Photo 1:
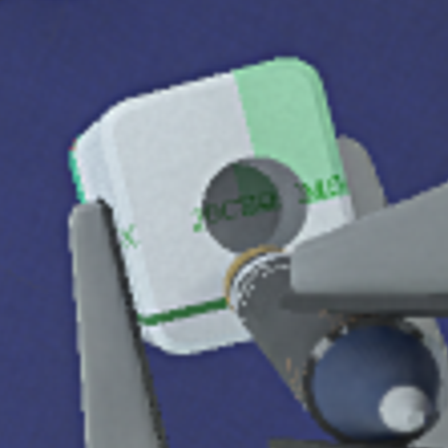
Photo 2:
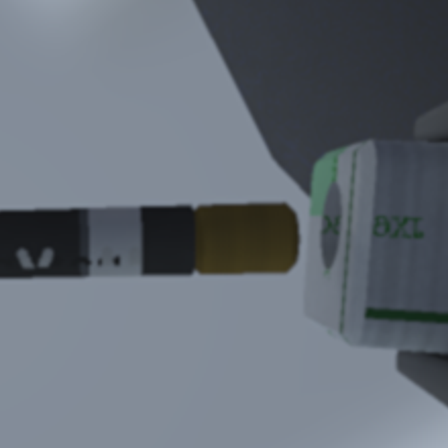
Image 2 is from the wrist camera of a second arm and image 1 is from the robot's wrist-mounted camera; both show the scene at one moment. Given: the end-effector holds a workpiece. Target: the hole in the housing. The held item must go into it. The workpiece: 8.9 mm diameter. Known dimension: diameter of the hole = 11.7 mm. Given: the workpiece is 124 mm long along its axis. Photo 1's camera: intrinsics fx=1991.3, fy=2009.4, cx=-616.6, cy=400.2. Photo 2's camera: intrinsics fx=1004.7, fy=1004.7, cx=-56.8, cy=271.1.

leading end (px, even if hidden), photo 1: (264, 284)
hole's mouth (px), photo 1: (254, 206)
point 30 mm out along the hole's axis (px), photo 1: (296, 200)
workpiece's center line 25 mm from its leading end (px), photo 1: (281, 299)
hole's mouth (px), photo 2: (330, 225)
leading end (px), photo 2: (293, 237)
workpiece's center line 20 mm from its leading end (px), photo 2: (130, 241)
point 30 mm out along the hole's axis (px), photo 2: (101, 213)
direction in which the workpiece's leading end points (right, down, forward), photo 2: [0.99, -0.02, -0.14]
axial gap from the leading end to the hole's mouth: 0.006 m
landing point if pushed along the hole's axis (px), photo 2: (345, 240)
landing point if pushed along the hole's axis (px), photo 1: (256, 284)

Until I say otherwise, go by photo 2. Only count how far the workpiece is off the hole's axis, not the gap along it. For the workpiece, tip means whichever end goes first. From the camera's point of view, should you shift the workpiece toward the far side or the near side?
The far side

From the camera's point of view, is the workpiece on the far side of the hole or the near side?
The near side

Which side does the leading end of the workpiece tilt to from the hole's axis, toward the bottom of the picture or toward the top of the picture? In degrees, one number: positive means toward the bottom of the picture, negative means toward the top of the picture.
-5

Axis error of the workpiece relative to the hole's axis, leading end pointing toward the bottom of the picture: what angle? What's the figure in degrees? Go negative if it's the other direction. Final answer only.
-5
